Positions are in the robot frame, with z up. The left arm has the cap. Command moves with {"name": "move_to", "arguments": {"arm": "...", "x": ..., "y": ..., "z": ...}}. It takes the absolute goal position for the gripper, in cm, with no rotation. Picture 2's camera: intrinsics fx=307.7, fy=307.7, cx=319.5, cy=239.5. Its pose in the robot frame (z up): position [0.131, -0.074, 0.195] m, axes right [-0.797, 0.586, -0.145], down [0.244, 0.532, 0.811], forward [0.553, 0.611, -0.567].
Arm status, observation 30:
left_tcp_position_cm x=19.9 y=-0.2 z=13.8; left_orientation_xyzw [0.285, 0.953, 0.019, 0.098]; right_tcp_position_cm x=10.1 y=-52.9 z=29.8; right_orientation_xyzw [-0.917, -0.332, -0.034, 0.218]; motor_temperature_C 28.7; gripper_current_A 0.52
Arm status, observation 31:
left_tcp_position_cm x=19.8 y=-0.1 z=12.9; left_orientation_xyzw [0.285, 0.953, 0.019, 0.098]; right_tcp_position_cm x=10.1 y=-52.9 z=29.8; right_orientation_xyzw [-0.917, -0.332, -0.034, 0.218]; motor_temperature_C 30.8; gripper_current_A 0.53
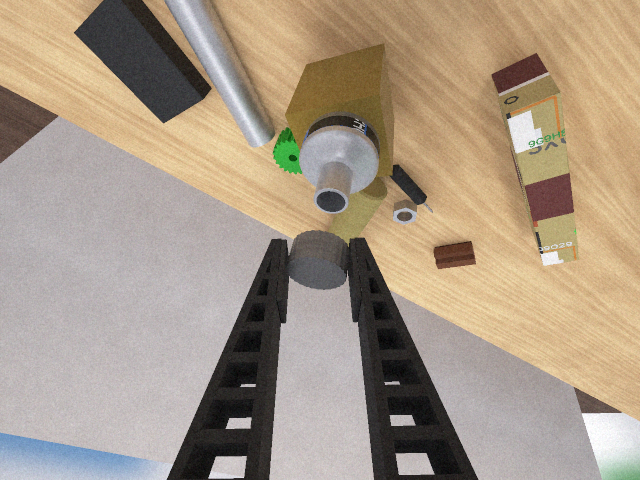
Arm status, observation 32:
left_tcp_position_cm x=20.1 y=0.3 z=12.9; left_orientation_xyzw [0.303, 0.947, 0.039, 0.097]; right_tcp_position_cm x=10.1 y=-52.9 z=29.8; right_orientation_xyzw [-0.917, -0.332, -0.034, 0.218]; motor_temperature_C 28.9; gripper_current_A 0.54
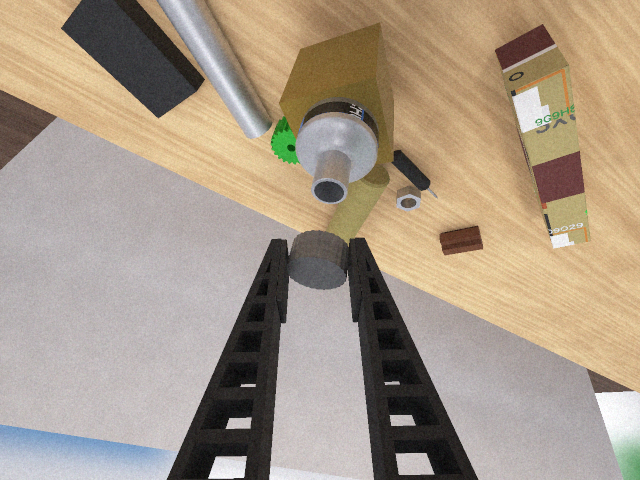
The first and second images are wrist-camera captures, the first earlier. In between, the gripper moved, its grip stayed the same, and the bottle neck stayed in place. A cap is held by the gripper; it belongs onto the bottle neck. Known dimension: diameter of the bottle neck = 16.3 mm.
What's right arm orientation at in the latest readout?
[-0.917, -0.332, -0.034, 0.218]
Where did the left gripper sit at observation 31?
x=19.8 y=-0.1 z=12.9
